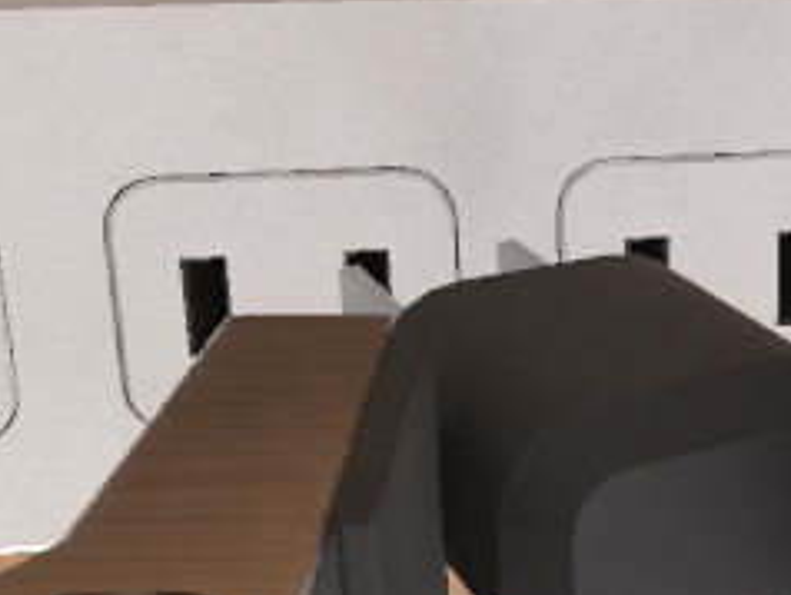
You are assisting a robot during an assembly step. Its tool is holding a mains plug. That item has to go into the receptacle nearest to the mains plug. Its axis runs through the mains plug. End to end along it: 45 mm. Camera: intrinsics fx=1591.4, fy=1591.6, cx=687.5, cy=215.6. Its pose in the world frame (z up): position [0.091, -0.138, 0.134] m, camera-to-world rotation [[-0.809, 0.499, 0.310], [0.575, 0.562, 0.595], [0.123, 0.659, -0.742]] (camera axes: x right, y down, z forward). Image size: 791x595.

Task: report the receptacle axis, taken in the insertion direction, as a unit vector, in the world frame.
[0.25, 0.32, -0.91]
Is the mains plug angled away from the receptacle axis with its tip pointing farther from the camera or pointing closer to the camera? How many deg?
farther, 5 deg
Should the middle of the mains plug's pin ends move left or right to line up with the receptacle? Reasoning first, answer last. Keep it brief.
Tip at [429, 290], receptacle at [289, 303]
Gap along the axis ≈ 5.3 mm
Pushed straight in, it lands at [430, 267]
Its miss has a component of 133.0 px right
Scale that way ≈ 12.64 px/mm
Offset = 133.0 / 12.64 = 10.5 mm
So: left
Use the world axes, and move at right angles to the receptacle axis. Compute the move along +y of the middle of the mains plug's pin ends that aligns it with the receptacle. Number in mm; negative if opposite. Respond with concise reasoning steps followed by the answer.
Move right ≈ -10.5 mm, along [-0.63, 0.77, 0.09]
Move farther from the camera ≈ 5.0 mm, along [0.73, 0.55, 0.40]
y: -10.5 × 0.77 + 5.0 × 0.55 = -5.3 mm
So: -5.3
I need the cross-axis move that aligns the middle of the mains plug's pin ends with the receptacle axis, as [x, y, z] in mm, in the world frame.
[10.3, -5.3, 1.0]
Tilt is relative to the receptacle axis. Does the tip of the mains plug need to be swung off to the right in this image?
Yes.
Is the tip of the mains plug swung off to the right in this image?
No.
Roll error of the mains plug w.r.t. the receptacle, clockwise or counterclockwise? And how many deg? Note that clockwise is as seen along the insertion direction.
0 deg
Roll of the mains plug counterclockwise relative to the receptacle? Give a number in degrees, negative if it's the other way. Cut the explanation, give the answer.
0
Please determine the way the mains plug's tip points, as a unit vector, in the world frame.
[0.52, 0.07, -0.85]
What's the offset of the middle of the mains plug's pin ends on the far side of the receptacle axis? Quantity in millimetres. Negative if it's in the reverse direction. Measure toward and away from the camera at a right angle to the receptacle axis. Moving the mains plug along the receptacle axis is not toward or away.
-5.0
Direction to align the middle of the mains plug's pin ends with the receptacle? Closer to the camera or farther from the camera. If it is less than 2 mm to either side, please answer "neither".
farther
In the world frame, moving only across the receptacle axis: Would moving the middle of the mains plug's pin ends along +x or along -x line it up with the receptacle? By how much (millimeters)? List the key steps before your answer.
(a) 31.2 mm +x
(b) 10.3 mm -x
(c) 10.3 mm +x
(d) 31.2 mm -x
Move right ≈ -10.5 mm, along [-0.63, 0.77, 0.09]
Move farther from the camera ≈ 5.0 mm, along [0.73, 0.55, 0.40]
x: -10.5 × -0.63 + 5.0 × 0.73 = 10.3 mm
So: c
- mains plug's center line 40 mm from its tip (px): [673, 501]
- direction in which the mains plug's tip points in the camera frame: [-0.48, -0.26, 0.84]
